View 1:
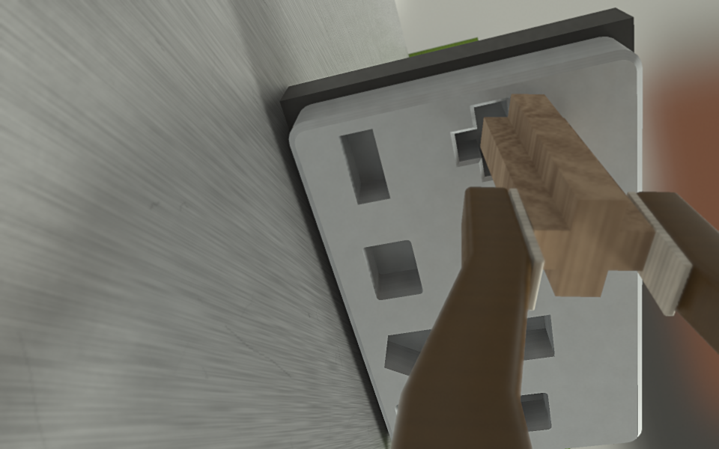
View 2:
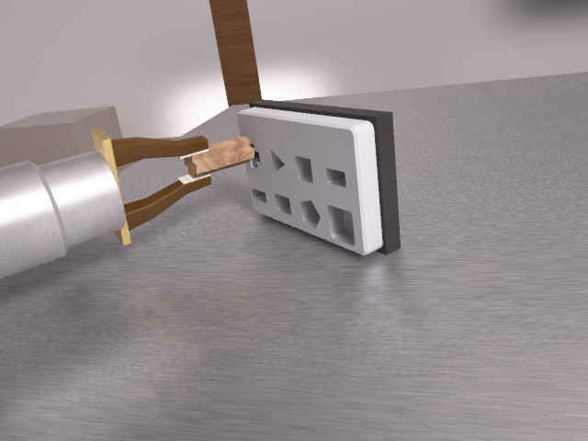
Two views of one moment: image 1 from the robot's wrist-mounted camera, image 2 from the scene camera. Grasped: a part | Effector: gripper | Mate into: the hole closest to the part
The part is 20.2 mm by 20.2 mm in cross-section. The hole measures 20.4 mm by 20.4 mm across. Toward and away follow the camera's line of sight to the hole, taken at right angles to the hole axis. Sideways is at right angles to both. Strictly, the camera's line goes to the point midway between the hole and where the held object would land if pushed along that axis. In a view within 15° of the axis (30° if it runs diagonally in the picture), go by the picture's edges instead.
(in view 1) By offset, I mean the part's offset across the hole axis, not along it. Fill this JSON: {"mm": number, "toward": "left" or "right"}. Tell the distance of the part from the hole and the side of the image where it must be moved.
{"mm": 6.7, "toward": "left"}

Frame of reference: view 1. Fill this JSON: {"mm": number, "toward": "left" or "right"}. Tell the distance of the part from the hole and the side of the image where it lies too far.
{"mm": 6.7, "toward": "right"}

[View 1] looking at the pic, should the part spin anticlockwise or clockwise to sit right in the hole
anticlockwise

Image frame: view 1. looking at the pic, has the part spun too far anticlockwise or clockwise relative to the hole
clockwise

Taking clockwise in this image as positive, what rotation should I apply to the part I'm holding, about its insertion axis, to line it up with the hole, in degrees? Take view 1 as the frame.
-14°
